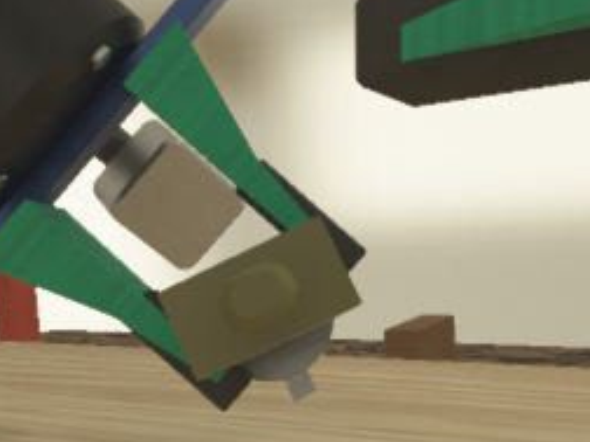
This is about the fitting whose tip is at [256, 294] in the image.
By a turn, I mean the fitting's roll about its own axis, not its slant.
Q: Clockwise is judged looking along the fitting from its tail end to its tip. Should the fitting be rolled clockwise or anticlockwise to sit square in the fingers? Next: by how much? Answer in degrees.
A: Clockwise, 22.7°

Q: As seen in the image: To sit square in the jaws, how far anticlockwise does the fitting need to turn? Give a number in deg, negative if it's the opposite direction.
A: +22.7

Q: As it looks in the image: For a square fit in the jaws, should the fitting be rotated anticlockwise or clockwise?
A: Anticlockwise
